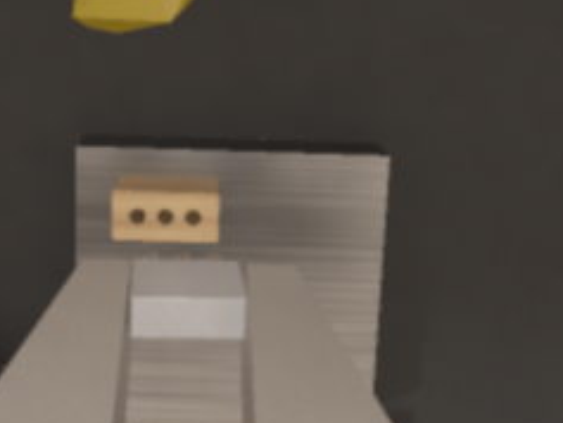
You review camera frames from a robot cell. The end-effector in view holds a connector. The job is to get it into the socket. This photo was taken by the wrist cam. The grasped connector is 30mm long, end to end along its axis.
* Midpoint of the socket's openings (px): [165, 217]
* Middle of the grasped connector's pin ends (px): [183, 257]
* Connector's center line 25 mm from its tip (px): [187, 308]
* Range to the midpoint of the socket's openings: 20.0 cm
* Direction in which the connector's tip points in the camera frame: [-0.02, -0.21, 0.98]
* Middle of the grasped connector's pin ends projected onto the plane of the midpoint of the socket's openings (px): [184, 229]
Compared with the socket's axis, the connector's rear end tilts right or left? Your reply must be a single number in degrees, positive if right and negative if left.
2
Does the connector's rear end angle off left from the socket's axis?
No
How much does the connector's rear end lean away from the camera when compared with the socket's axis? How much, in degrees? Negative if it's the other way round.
0
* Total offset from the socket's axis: 0.004 m
